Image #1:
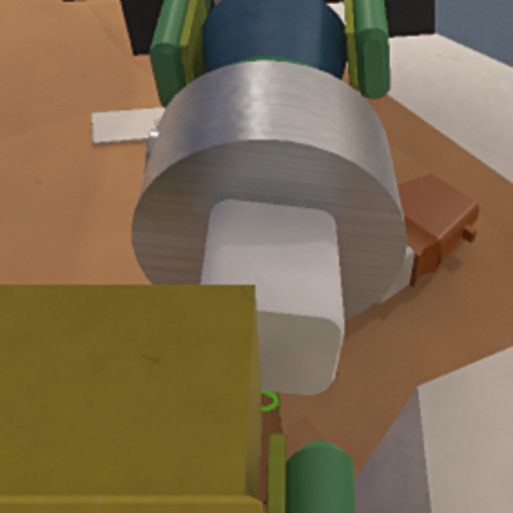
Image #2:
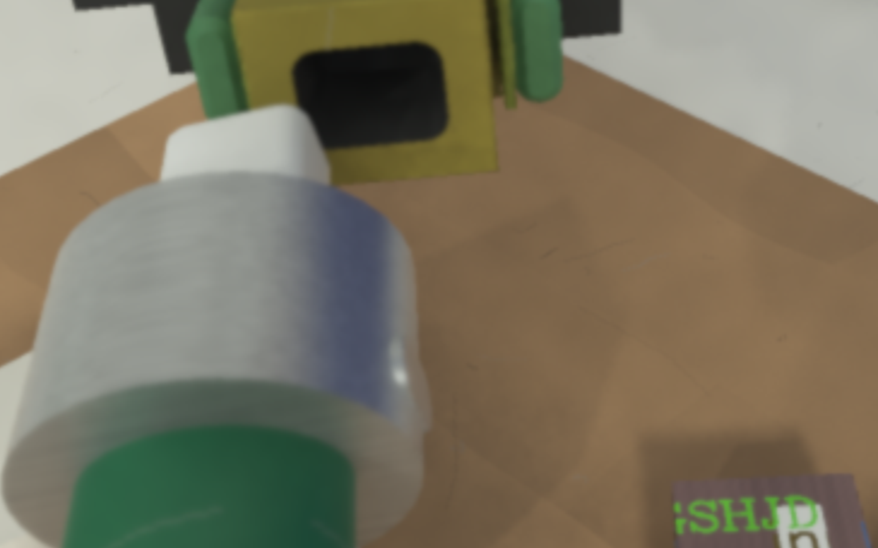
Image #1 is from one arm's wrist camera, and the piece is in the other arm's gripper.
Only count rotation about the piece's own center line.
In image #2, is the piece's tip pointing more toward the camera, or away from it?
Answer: Away
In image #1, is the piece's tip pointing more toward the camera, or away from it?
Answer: Toward
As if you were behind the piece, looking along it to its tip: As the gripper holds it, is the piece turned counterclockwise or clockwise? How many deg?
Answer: Counterclockwise, 13°
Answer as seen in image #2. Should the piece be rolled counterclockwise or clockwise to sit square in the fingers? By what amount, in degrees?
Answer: Clockwise, 13°
